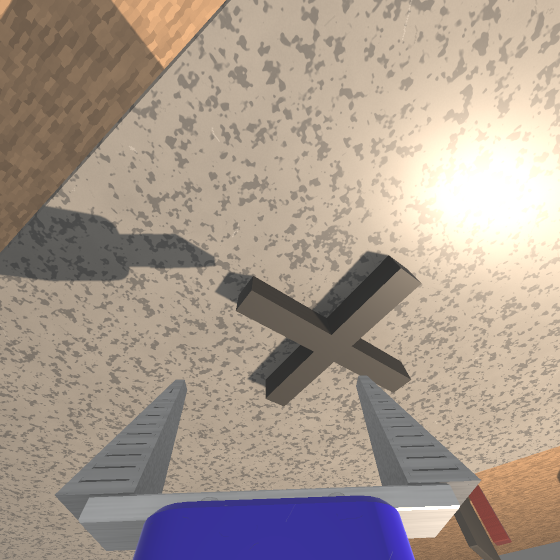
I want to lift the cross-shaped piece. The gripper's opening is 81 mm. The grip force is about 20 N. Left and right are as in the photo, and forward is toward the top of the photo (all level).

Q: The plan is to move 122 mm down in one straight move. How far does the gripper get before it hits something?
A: About 99 mm
